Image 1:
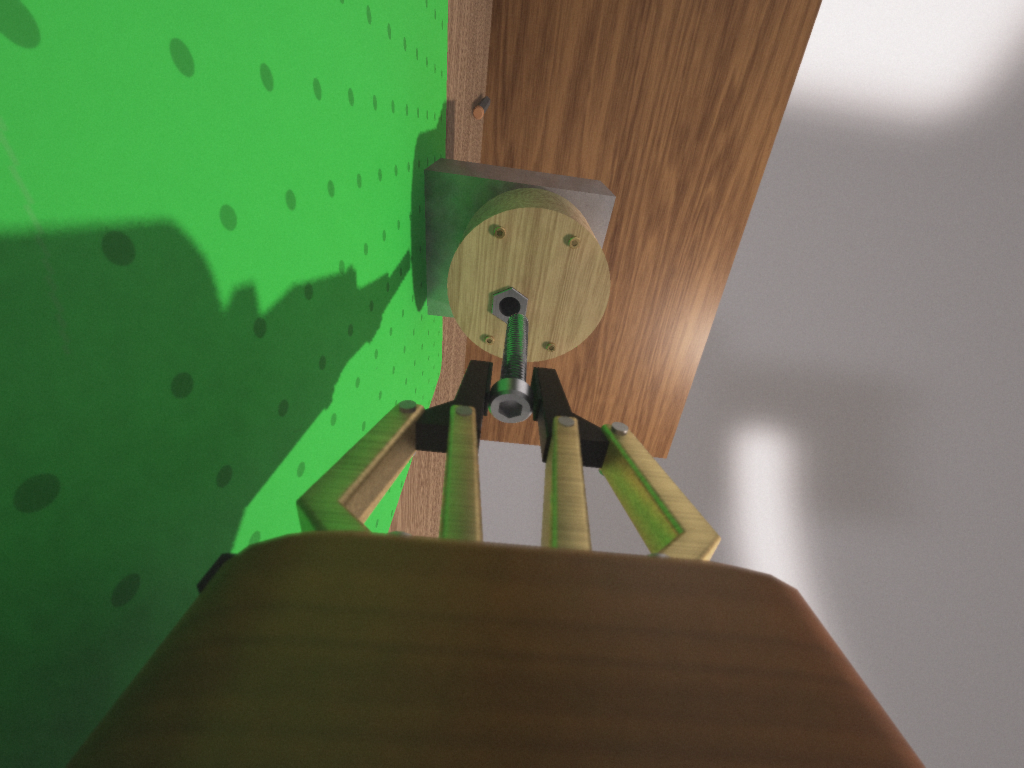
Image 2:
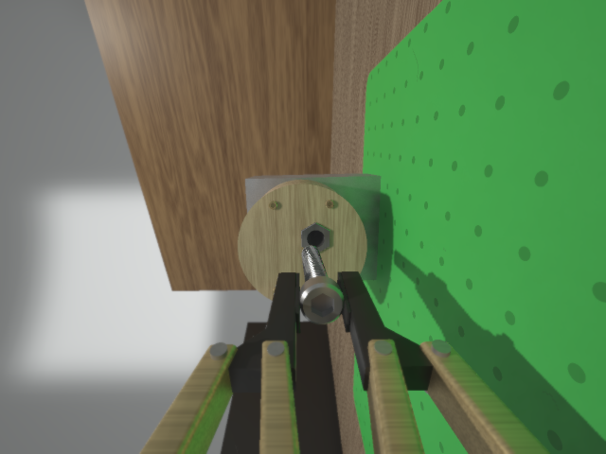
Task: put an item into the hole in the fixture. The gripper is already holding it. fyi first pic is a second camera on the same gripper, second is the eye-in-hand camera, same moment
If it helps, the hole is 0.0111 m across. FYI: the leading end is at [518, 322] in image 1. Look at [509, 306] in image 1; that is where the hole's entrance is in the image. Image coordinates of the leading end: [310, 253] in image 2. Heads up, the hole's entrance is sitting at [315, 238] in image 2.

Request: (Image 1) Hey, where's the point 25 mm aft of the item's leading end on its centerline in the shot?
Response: [515, 352]
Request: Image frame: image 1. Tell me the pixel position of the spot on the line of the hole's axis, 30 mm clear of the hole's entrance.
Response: [507, 336]
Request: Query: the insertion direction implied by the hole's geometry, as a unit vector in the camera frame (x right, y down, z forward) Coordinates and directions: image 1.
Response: [0.02, -0.61, 0.79]
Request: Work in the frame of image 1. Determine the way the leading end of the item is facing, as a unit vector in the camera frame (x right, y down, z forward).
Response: [0.06, -0.63, 0.78]
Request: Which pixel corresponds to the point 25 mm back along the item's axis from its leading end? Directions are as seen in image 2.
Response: [314, 269]
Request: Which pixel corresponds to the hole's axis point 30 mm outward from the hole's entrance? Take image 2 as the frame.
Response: [319, 254]
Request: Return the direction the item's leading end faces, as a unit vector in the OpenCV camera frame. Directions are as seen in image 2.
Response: [-0.02, -0.20, 0.98]
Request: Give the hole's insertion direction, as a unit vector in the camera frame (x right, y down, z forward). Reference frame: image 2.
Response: [0.01, -0.22, 0.98]
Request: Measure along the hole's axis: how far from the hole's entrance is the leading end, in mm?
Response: 20 mm
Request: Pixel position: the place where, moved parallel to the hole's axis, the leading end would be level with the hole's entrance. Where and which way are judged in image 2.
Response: [309, 243]
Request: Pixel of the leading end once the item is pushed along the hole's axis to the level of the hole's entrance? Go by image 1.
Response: [518, 303]
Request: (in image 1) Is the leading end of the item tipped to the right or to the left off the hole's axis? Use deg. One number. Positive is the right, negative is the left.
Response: 2
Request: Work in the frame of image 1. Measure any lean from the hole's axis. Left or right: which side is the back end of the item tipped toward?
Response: Left
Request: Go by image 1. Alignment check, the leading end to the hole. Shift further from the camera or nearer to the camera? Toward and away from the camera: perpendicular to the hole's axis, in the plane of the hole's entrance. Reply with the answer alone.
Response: Further
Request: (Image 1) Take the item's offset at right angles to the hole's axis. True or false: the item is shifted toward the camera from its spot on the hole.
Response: True
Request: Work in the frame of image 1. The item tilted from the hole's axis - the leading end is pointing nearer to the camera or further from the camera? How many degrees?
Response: 1° nearer
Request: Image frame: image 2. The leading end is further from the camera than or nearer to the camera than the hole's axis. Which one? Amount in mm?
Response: 2 mm further
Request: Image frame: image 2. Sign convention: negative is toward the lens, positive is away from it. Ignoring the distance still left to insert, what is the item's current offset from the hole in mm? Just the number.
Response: 2
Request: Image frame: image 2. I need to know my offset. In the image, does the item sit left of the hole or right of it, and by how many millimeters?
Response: Left of it, 5 mm
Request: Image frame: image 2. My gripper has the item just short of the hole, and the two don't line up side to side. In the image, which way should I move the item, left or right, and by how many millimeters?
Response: Right, 5 mm
